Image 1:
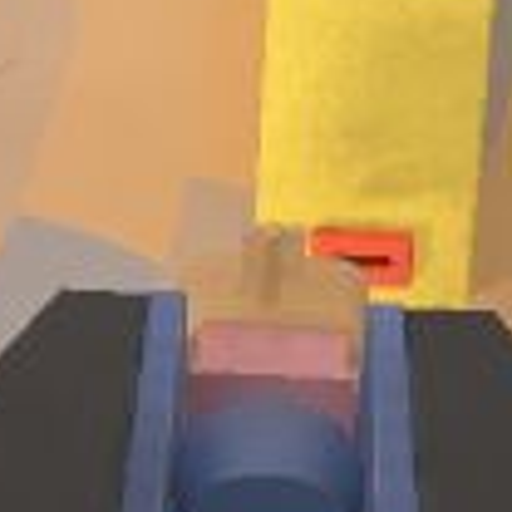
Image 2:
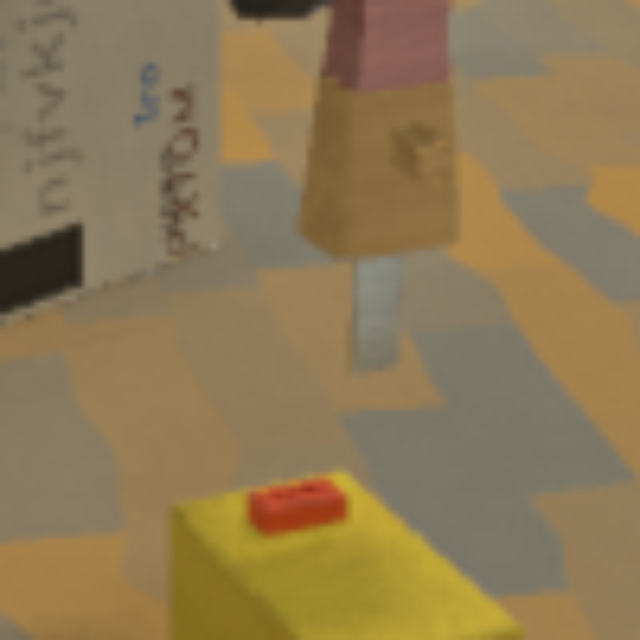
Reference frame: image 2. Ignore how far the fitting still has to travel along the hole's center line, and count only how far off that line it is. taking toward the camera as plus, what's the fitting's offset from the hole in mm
-3.6 mm
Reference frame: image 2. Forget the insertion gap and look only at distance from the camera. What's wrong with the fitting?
Too far from the camera.
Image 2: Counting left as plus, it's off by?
-7.0 mm
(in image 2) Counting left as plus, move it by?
7.0 mm
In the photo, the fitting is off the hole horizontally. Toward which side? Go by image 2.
The right side
